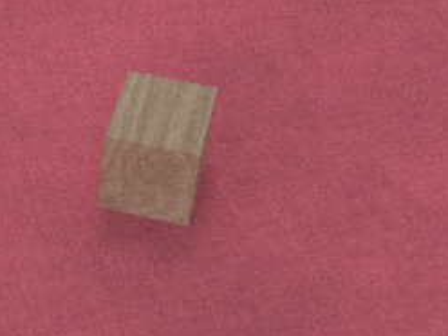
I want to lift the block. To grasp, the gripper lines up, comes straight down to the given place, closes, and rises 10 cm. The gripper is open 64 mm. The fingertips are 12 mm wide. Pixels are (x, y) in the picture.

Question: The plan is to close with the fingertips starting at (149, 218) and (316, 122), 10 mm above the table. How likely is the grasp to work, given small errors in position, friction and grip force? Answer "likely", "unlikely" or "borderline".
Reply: unlikely
